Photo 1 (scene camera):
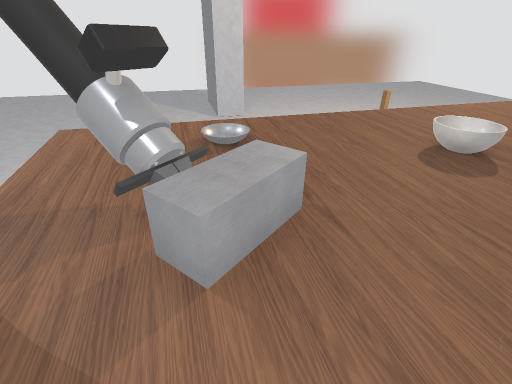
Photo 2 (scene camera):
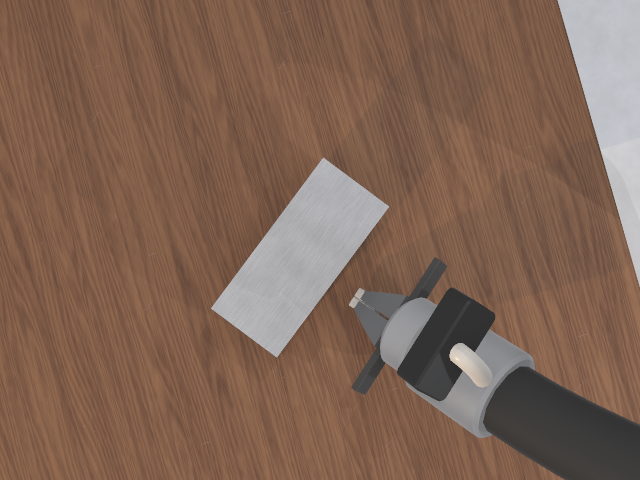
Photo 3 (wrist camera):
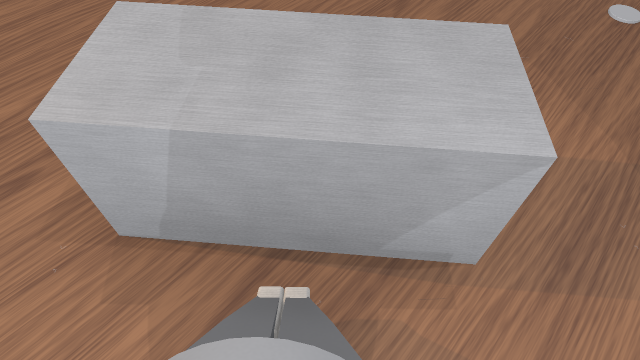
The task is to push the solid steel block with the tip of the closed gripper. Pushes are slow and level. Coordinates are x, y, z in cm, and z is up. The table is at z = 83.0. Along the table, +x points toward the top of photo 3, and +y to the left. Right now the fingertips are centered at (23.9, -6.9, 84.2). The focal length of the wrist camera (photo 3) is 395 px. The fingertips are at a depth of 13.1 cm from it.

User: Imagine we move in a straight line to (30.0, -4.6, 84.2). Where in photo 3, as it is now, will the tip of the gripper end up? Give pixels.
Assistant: (237, 159)

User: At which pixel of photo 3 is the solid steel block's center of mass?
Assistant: (301, 136)

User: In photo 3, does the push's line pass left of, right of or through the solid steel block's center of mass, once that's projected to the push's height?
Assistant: Left of it

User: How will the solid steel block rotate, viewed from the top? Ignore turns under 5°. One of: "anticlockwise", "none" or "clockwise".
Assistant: clockwise

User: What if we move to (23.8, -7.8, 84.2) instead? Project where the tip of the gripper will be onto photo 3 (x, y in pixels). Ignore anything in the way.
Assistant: (310, 302)
